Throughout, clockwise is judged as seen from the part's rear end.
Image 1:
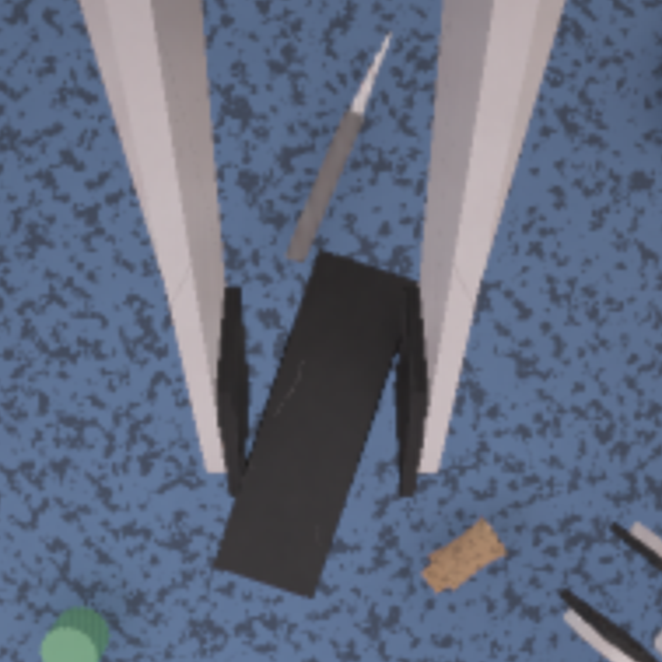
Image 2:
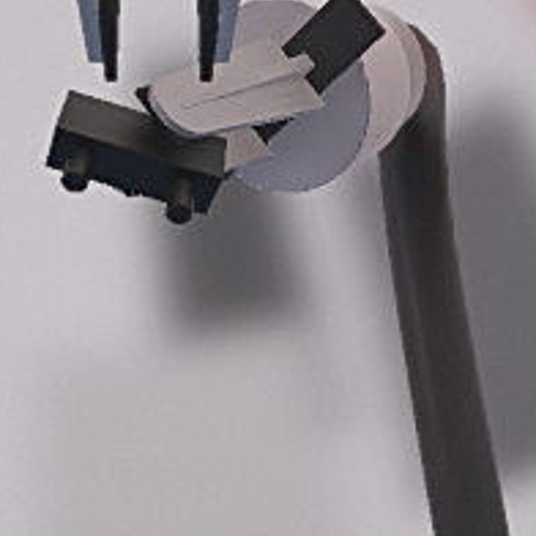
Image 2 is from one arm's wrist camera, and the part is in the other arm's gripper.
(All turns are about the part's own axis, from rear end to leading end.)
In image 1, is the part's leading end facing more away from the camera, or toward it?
away
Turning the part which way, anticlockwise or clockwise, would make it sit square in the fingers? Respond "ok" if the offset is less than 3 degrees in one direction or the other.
anticlockwise
